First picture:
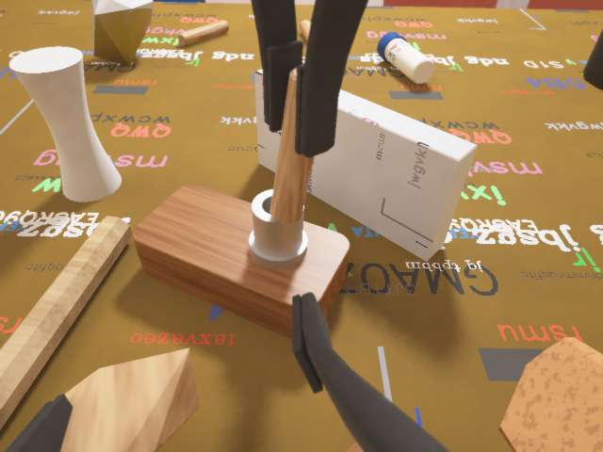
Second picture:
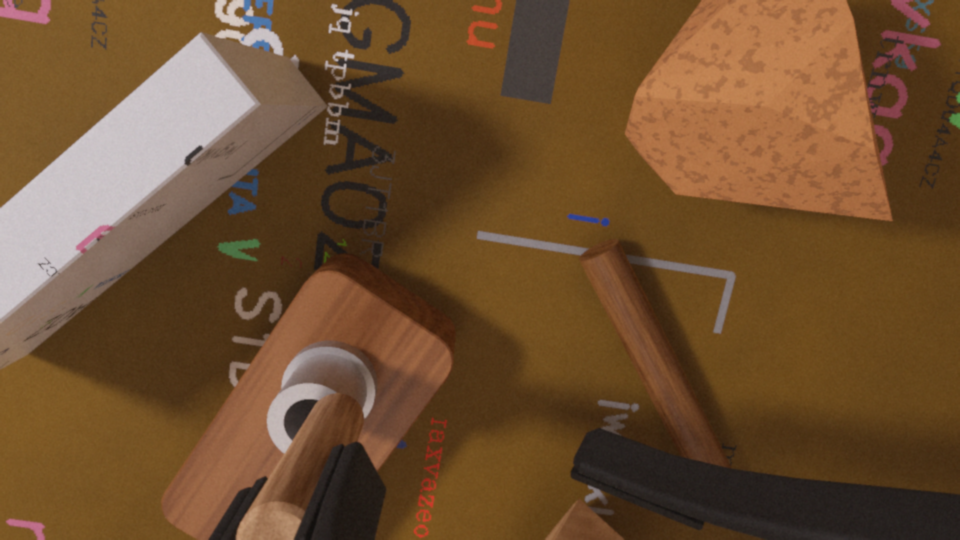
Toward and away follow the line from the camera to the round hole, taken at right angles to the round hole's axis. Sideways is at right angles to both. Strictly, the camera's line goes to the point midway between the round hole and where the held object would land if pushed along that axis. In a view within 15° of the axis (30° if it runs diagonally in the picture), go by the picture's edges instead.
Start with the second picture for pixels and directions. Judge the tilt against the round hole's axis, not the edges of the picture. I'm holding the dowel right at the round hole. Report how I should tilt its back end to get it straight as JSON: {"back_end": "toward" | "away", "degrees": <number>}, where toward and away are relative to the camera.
{"back_end": "away", "degrees": 7.4}
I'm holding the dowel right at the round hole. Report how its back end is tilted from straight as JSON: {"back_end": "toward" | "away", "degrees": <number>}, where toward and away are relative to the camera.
{"back_end": "toward", "degrees": 7.4}
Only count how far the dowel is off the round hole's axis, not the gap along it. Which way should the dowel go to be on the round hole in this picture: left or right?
left
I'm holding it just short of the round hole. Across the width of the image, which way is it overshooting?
To the right.
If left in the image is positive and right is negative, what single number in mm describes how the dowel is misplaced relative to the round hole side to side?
-5 mm
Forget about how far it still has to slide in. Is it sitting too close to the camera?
Yes
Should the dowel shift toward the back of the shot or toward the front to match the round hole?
Toward the back
